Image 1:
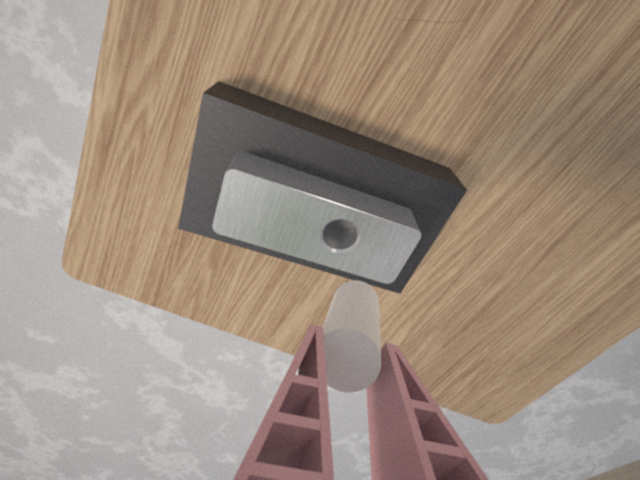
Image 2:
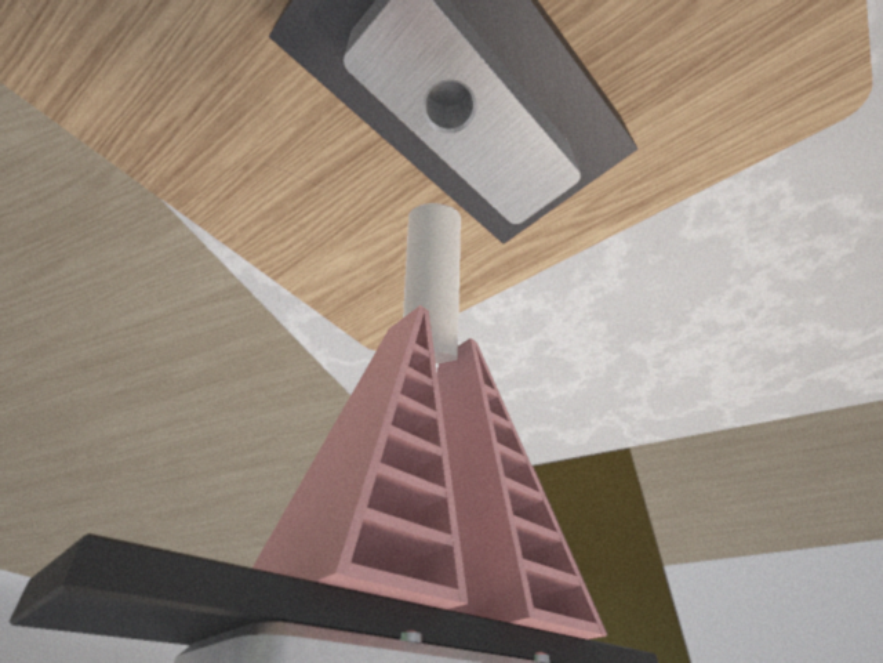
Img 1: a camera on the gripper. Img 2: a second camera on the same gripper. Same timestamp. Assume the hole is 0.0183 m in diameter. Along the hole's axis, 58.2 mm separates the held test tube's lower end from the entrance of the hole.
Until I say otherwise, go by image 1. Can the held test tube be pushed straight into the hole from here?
Not yet. Swing the held test tube's rear end 5° right and 25° away from the camera, pivoting on its tip. Move the held test tube 4 mm left and 8 mm away from the camera. Then slide it straight in.
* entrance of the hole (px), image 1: [340, 236]
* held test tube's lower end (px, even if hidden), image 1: [355, 301]
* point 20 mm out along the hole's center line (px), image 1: [342, 259]
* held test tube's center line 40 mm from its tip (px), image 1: [348, 350]
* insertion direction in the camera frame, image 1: [0.00, -0.54, 0.84]
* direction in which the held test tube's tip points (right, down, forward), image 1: [0.14, -0.14, 0.98]
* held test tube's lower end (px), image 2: [434, 215]
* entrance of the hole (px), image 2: [449, 107]
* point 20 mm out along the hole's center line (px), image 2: [451, 133]
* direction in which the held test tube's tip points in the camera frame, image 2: [0.03, -0.97, 0.26]
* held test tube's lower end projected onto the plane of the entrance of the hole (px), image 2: [433, 124]
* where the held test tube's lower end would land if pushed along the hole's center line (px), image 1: [346, 221]
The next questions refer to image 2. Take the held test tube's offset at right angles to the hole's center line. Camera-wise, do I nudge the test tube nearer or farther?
nearer
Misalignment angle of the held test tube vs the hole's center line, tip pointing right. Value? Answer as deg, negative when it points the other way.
4
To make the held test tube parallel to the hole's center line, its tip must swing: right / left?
left
